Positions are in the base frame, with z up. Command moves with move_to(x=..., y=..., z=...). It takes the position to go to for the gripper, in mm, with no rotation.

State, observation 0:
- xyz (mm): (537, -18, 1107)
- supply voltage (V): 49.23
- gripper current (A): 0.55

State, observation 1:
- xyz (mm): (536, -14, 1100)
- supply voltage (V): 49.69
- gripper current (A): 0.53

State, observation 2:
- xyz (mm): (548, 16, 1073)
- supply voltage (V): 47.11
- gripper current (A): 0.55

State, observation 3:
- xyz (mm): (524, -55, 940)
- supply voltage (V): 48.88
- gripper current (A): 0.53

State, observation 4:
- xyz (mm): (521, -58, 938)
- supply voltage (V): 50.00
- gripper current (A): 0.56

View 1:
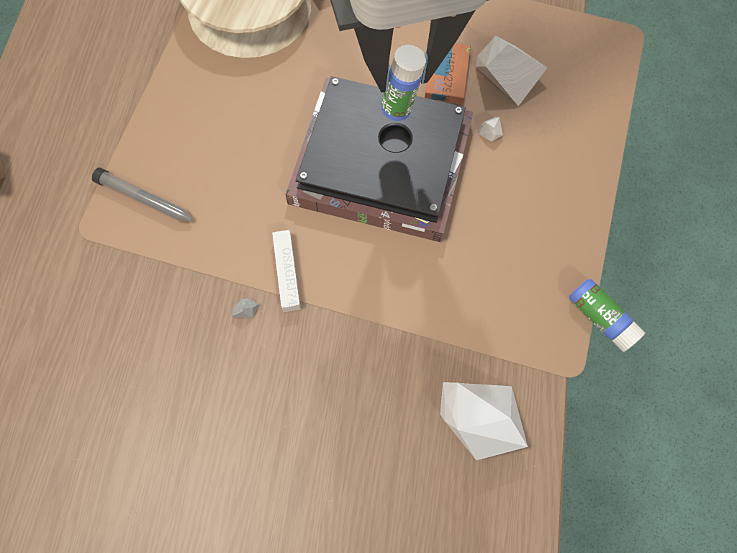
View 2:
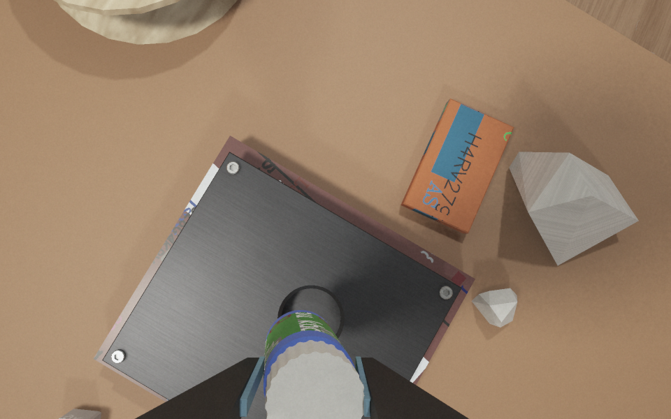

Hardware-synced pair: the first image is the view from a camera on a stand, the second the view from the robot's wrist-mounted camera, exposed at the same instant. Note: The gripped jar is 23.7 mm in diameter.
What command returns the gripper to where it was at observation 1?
move_to(x=536, y=-14, z=1100)
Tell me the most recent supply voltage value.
50.00 V
